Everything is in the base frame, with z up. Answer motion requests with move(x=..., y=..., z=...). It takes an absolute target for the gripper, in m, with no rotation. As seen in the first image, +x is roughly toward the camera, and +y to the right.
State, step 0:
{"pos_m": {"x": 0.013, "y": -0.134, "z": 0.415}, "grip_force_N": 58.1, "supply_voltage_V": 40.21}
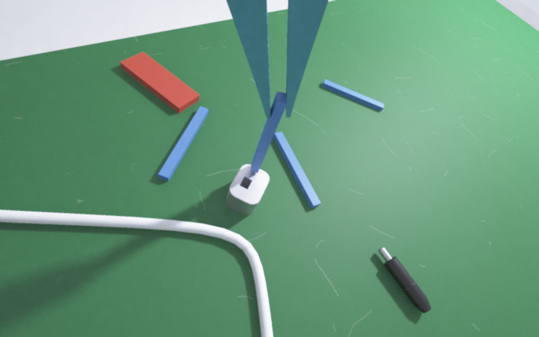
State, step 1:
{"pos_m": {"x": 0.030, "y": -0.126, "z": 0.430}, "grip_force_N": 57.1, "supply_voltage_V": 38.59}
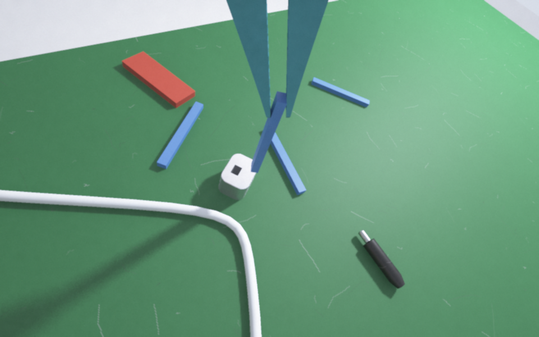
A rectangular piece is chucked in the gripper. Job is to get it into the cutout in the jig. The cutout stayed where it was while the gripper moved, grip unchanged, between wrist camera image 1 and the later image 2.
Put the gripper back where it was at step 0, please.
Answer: move(x=0.013, y=-0.134, z=0.415)

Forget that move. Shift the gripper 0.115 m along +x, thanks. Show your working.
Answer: Now at {"x": 0.030, "y": -0.126, "z": 0.430}
Move by {"x": 0.115, "y": 0.000, "z": 0.000}
x: 0.030 + 0.115 = 0.145
y: -0.126 + 0.000 = -0.126
z: 0.430 + 0.000 = 0.430
Answer: move(x=0.145, y=-0.126, z=0.430)
